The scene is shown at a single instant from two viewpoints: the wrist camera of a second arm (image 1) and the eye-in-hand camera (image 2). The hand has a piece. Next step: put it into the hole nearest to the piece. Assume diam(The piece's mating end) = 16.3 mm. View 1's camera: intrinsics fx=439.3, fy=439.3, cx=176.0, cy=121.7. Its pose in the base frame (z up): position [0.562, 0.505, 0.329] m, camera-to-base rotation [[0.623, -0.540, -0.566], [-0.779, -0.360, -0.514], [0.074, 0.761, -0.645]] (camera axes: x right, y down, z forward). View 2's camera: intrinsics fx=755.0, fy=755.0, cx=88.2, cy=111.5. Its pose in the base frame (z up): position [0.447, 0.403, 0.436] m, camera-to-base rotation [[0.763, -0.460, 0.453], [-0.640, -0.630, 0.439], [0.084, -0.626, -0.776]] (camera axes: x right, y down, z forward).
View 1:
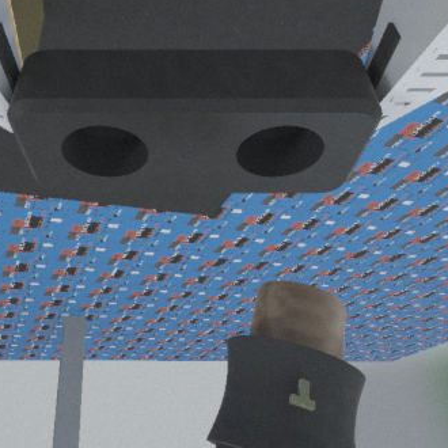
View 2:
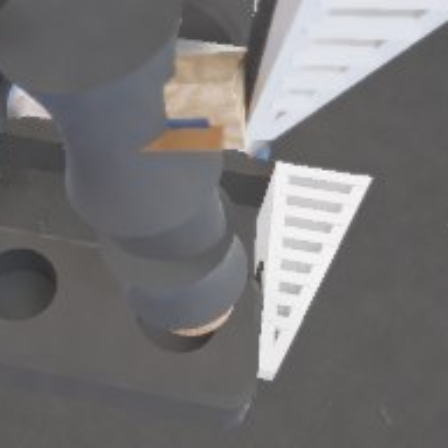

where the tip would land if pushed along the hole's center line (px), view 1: [278, 176]
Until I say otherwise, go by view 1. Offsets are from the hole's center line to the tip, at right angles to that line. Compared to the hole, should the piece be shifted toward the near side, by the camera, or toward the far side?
Toward the near side, 9.1 mm.
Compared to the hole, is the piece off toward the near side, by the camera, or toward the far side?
Toward the far side, 9.1 mm.
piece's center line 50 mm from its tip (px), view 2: [131, 139]
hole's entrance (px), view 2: [177, 313]
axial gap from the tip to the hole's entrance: 27.4 mm
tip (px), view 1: [300, 298]
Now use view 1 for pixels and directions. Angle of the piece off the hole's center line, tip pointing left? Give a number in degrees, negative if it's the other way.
-16.5
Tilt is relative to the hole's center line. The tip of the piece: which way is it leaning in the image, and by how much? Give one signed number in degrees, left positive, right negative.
-16.5°
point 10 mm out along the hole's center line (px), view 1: [287, 193]
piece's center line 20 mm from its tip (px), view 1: [285, 420]
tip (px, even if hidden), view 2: [193, 296]
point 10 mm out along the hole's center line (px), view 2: [181, 293]
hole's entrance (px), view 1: [279, 153]
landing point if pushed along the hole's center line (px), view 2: [178, 352]
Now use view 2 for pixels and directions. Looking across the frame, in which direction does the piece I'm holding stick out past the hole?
To the right.
